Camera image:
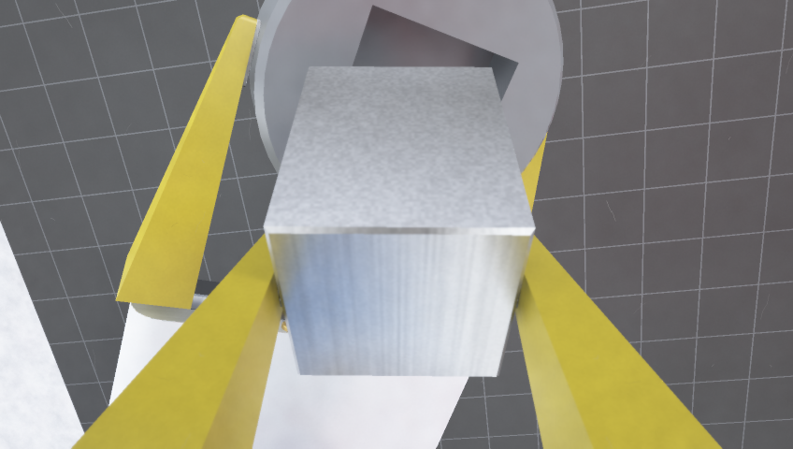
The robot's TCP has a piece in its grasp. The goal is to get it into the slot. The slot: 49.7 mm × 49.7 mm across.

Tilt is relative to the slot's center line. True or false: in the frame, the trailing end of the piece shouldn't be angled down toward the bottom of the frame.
True

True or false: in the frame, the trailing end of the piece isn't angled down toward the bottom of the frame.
False

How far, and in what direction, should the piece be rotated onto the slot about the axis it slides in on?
23 degrees clockwise

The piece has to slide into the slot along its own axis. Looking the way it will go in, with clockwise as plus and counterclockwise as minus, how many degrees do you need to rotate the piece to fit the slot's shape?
+23°

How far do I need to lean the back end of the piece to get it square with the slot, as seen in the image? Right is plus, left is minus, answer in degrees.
17°

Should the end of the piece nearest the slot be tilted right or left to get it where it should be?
left

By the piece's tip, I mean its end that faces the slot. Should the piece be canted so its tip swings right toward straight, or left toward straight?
Left

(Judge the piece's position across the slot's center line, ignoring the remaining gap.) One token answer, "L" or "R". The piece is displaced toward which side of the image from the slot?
L

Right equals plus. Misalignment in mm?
-11.8 mm
